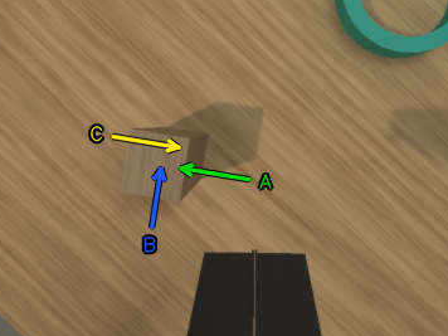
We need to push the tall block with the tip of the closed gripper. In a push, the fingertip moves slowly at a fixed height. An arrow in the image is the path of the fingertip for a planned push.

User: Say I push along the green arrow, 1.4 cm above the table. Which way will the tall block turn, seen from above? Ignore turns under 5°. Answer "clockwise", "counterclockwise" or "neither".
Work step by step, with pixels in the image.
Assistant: The push goes from (248, 179) to (181, 168).
In the image, it goes mostly left.
The center of mass is at (171, 158). Projected to the push's height, it's at (180, 154).
The push's line passes below the center of mass.
Pushing left, below the center of mass, turns it clockwise.
Answer: clockwise
